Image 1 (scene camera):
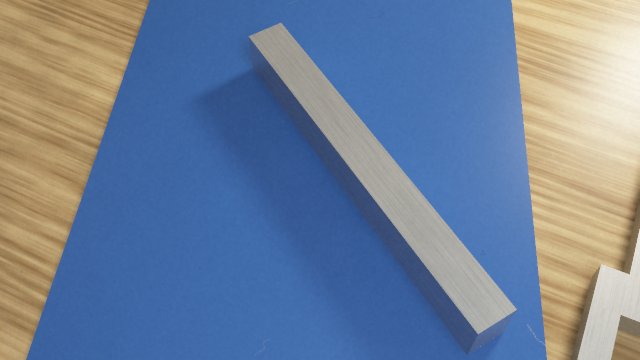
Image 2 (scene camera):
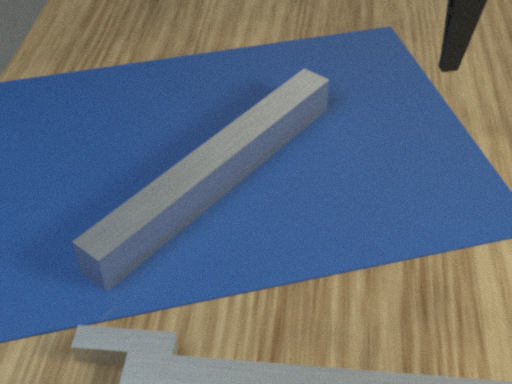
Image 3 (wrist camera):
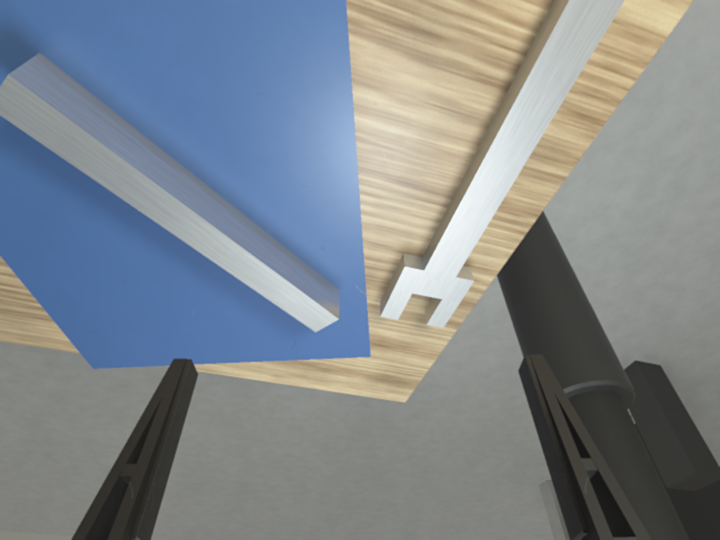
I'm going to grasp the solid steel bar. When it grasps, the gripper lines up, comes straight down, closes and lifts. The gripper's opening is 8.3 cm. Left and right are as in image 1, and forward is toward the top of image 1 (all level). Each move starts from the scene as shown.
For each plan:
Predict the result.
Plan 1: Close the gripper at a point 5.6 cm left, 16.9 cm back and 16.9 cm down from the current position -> It slips out as the fingers close.
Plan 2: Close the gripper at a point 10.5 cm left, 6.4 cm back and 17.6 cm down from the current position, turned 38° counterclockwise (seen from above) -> It's held firmly, and lifts cleanly.
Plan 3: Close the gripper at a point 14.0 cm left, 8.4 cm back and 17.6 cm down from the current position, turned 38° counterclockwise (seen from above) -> A finger hits the solid steel bar on the way in.
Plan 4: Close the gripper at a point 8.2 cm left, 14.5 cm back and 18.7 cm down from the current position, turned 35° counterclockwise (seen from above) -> A finger hits the table on the way in.
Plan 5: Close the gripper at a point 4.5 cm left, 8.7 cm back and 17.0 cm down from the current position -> A finger hits the solid steel bar on the way in.
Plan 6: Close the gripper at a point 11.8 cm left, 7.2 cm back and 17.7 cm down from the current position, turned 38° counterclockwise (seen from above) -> It's held firmly, and lifts cleanly.
